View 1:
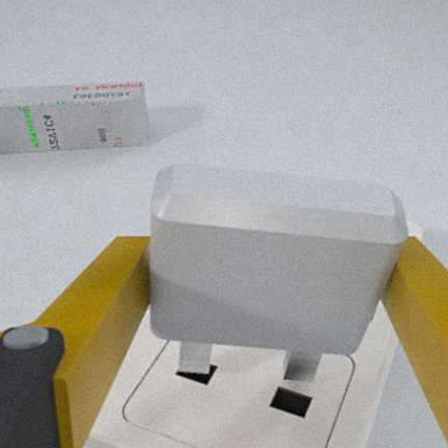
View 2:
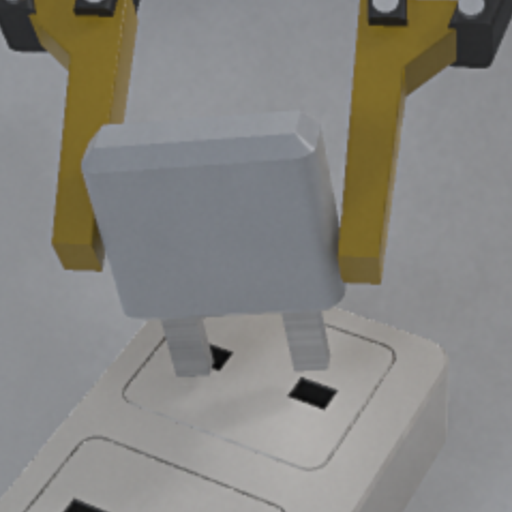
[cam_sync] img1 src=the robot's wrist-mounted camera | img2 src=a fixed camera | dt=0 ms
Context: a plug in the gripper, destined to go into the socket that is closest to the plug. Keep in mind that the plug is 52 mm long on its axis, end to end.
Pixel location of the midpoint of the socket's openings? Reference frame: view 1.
x=242, y=385
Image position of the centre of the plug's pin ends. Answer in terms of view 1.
x=246, y=369
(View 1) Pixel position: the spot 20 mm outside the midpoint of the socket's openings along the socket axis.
x=240, y=321
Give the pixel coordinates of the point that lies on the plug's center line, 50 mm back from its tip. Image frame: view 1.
x=282, y=197
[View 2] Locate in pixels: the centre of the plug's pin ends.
x=253, y=368
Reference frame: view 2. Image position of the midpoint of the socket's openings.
x=260, y=374
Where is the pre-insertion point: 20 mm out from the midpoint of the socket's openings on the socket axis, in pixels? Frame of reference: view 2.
x=253, y=296
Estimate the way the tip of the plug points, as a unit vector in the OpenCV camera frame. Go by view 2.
[0.15, 0.79, 0.59]
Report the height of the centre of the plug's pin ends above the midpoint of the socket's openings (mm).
3.3 mm
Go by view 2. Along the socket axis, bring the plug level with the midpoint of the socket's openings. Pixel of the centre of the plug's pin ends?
x=254, y=380
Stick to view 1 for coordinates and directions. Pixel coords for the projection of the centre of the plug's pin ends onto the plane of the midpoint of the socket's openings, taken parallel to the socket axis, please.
x=246, y=379
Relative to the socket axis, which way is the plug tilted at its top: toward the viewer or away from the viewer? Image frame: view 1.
toward
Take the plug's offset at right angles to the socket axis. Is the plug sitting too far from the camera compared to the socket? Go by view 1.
Yes
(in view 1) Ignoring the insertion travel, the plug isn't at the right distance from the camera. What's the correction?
Bring it closer to the camera.
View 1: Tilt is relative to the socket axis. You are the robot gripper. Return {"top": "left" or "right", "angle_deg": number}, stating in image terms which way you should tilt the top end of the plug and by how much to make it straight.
{"top": "left", "angle_deg": 8}
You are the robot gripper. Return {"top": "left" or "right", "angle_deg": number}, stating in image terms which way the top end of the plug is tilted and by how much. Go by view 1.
{"top": "right", "angle_deg": 8}
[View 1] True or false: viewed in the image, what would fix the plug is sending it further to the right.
False
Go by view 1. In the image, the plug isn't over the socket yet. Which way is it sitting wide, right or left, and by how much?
Right, 0.9 mm
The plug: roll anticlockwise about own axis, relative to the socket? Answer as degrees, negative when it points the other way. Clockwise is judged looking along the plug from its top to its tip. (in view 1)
22
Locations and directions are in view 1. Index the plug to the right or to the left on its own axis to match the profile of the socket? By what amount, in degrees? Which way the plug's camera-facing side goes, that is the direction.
left, 22°
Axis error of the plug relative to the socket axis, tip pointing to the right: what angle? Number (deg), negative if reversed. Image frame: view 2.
7
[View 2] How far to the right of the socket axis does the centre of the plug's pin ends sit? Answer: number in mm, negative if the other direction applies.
-1.1
